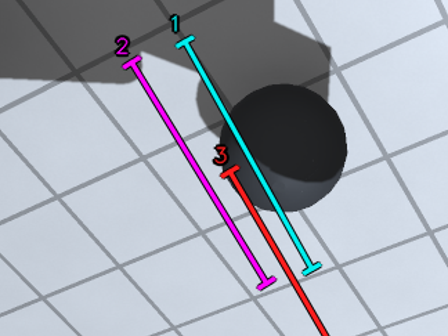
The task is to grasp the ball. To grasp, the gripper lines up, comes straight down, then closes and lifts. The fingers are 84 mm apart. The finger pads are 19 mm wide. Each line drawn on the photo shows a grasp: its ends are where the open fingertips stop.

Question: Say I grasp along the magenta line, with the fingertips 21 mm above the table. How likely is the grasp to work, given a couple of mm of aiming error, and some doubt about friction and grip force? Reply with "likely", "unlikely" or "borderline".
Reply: unlikely
